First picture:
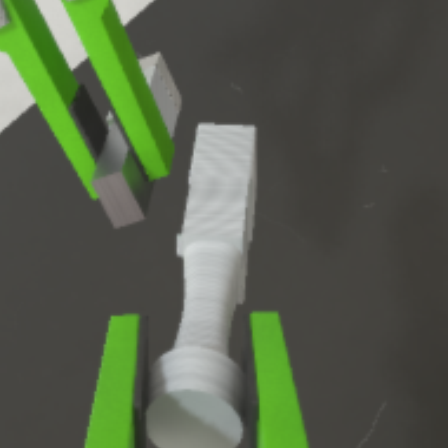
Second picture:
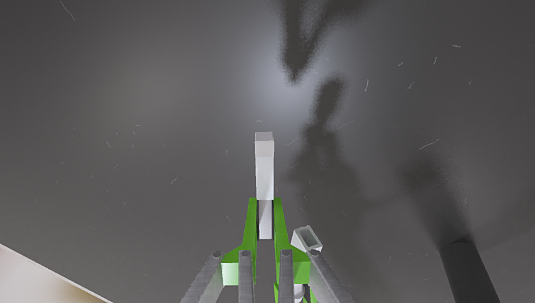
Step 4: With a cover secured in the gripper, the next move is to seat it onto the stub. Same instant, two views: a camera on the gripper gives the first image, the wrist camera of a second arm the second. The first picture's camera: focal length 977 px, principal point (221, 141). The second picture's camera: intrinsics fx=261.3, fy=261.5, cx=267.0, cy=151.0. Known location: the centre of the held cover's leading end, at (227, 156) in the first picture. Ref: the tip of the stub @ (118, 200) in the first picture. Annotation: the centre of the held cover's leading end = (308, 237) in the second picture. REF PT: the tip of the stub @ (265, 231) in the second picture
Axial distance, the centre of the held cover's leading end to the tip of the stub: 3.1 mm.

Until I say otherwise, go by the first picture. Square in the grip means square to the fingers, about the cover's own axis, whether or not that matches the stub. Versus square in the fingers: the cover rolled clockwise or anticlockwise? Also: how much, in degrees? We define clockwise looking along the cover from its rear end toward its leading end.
2° anticlockwise
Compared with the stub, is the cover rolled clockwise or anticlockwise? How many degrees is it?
22° clockwise
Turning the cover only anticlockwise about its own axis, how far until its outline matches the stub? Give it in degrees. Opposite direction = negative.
22
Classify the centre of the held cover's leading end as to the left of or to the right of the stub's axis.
Right
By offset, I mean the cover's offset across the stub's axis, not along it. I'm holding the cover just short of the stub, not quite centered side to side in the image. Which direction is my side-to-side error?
Rightward.
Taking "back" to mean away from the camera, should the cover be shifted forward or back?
back
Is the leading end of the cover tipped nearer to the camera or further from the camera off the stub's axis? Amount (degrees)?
13° nearer
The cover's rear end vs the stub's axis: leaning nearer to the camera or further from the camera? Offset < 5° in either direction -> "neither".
Further
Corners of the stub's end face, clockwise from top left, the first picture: (90, 181), (121, 171), (145, 218), (115, 228)
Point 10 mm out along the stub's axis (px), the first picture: (111, 220)
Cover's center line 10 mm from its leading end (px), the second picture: (305, 245)
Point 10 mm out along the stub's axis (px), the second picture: (265, 242)
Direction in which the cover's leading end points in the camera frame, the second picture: [0.10, -0.82, -0.56]
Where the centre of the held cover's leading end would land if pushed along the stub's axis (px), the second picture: (308, 234)
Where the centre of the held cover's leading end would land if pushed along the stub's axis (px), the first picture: (228, 151)
